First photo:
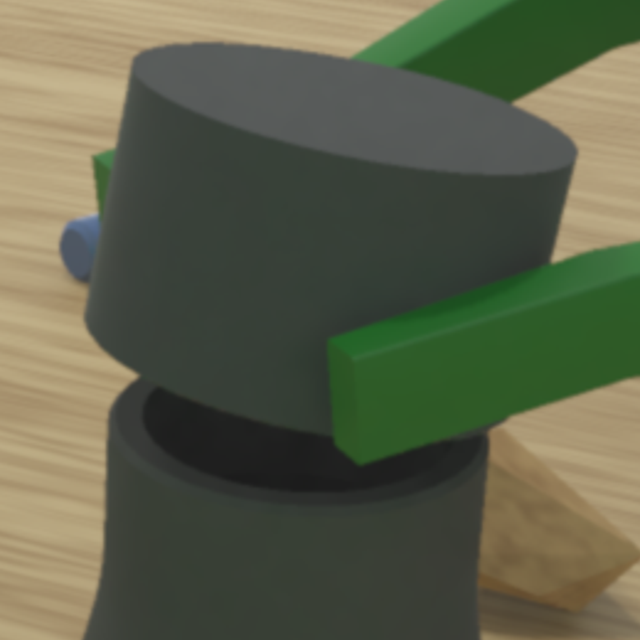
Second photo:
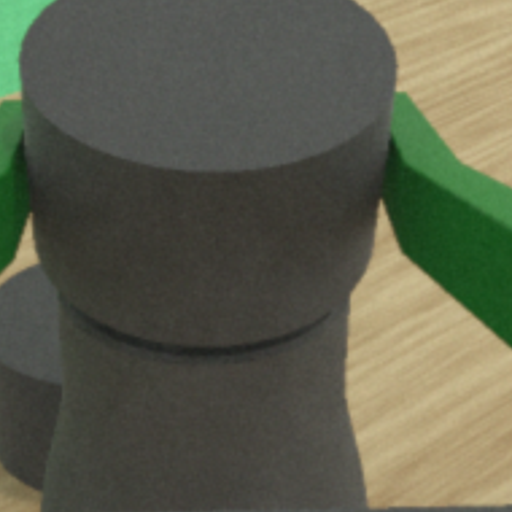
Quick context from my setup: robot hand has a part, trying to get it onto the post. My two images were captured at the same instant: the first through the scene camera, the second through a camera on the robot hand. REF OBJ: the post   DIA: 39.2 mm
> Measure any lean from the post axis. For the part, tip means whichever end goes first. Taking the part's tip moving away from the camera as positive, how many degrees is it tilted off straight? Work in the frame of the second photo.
10°

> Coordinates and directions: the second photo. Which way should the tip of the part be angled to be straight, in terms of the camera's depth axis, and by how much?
Toward the camera, 10°

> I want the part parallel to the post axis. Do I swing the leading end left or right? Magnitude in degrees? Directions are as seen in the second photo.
right, 1°
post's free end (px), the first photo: [298, 419]
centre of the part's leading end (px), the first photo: [298, 356]
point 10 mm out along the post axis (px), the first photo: [303, 330]
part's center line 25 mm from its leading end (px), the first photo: [349, 121]
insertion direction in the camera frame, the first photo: [-0.02, 0.92, 0.40]
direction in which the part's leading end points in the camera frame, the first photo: [-0.17, 0.94, 0.31]
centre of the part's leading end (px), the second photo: [203, 224]
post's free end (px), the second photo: [204, 272]
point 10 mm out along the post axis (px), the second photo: [204, 207]
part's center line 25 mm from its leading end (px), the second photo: [208, 65]
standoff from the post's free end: 0.7 cm
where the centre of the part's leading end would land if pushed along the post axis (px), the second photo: [204, 270]
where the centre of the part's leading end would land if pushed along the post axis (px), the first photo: [294, 420]

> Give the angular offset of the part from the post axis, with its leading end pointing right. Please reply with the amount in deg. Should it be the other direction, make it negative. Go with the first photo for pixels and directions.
-8

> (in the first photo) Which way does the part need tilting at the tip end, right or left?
Right
